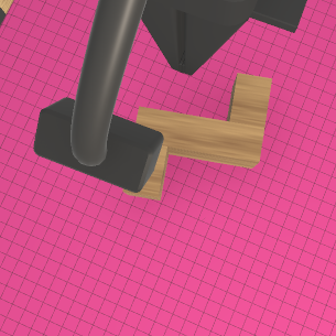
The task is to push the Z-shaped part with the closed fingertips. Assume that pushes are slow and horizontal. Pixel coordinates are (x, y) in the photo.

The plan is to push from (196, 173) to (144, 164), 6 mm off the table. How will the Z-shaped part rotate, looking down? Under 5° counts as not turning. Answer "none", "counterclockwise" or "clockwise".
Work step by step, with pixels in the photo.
In the photo, it goes mostly left.
The center of mass is at (197, 138).
The push's line passes below the center of mass.
Pushing left, below the center of mass, turns it clockwise.
Answer: clockwise
